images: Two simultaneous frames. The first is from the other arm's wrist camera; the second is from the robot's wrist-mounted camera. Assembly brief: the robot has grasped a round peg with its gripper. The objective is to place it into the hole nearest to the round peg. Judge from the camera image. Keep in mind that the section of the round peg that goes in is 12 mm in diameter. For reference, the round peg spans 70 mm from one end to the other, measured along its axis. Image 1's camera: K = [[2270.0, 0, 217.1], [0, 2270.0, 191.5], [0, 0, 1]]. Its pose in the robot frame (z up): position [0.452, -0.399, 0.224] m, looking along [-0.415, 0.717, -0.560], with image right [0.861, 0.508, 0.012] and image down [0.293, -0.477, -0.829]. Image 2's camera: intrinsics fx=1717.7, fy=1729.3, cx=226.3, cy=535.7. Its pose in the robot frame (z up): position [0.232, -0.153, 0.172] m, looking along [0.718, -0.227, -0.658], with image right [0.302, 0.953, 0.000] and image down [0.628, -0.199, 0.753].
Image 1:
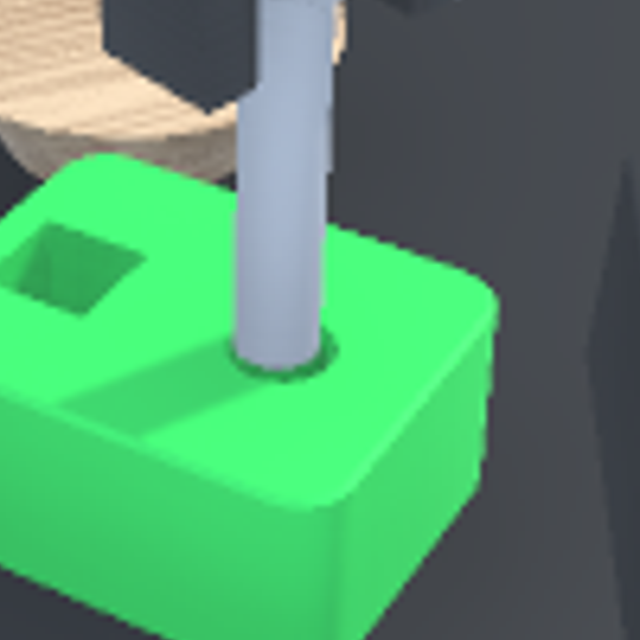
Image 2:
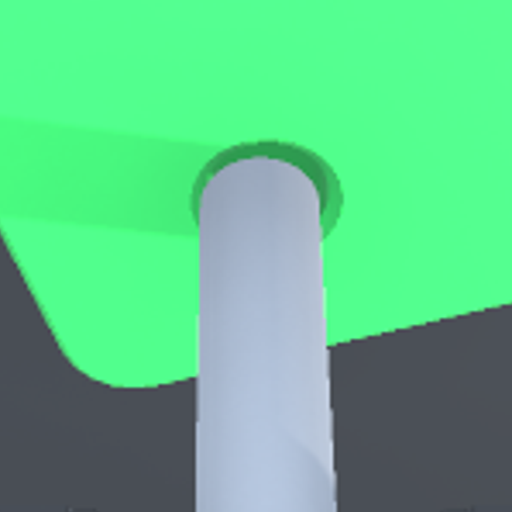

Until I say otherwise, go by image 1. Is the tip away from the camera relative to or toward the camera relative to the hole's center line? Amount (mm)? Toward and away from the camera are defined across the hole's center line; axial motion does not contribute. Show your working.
Image 1: tip at (276, 347), hole at (281, 347)
Image 2: tip at (259, 200), hole at (266, 202)
Let g be the gap along the axis, d the offset away from image 1's camera, and s the offset to the right in image 1
s ≈ -0.8 mm
In image 1 it looks 0.0 mm out along the axis: 0.79 g + 0.61 d = 0.0
In image 2 it looks -0.2 mm out along the axis: 0.61 g - 0.54 d + 0.57 s = -0.2
Solving: g = 0.2 mm, d = -0.3 mm
So: 0.3 mm toward

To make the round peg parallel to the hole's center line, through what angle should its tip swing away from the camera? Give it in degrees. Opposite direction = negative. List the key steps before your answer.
If it were straight, the round peg would be seen about 52° from end-on
It's seen about 52° from end-on
Its tail end leans 52 - 52 = 0°
So: 0

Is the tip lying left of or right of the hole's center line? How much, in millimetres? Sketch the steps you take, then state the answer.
Tip at (276, 347), hole at (281, 347)
Gap along the axis ≈ 0.1 mm
Pushed straight in, it lands at (276, 348)
Its miss has a component of 5.8 px left
Scale that way ≈ 7.31 px/mm
Offset = 5.8 / 7.31 = 0.8 mm
So: 0.8 mm left
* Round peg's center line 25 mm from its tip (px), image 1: (281, 196)
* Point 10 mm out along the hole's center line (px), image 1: (283, 288)
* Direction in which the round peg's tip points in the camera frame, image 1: [-0.01, 0.83, 0.56]
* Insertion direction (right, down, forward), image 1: [-0.01, 0.83, 0.56]
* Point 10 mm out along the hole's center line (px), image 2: (268, 267)
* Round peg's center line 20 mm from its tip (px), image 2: (262, 335)
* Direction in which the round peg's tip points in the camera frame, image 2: [0.00, -0.75, 0.66]
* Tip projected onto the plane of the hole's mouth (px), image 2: (259, 199)
